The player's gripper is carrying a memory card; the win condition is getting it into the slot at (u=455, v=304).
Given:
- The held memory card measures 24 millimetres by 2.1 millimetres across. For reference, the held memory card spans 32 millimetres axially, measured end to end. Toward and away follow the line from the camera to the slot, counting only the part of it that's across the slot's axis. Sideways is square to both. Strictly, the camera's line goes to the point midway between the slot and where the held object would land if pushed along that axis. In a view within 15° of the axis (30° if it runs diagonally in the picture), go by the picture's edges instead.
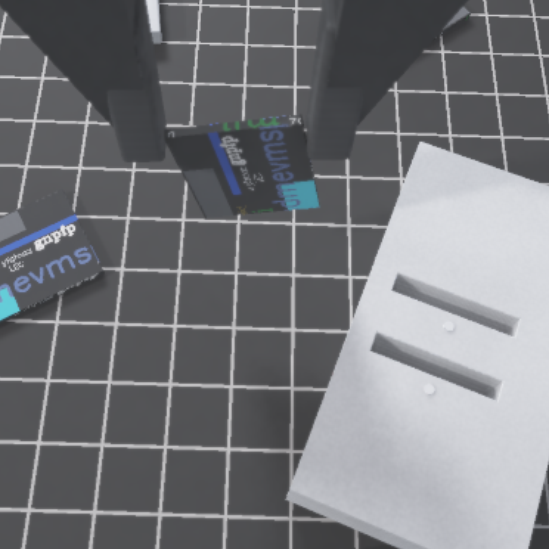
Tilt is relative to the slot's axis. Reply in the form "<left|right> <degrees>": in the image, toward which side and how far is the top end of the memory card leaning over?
left 10

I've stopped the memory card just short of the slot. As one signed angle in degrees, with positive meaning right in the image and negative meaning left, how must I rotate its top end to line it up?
10°

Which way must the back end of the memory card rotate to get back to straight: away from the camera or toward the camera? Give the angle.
Away from the camera, 4°

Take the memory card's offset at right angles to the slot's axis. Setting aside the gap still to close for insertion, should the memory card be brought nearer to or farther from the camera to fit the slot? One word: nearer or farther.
nearer

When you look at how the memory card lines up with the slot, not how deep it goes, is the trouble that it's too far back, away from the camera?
Yes

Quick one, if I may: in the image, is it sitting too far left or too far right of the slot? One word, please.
left

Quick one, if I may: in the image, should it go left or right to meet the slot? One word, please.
right

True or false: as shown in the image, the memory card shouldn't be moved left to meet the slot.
True

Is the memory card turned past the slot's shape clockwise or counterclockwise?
counterclockwise

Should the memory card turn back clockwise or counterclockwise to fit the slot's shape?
clockwise
